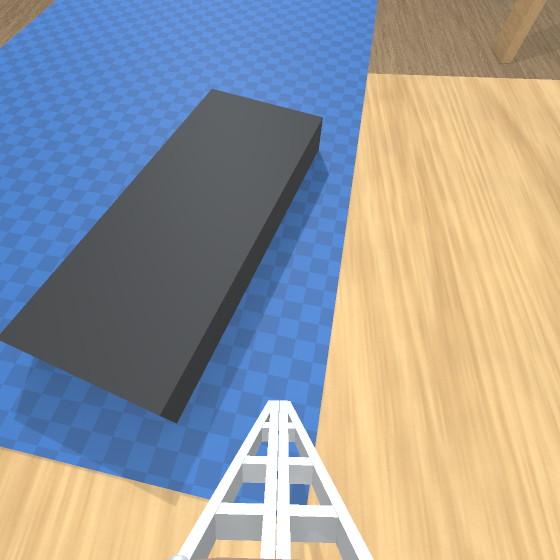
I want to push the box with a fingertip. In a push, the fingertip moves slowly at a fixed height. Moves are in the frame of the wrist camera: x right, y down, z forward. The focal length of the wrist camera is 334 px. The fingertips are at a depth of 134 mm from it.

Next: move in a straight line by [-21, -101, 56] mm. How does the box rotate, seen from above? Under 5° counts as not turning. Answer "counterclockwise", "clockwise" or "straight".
counterclockwise

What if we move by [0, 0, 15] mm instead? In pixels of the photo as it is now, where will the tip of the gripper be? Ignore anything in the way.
[279, 392]
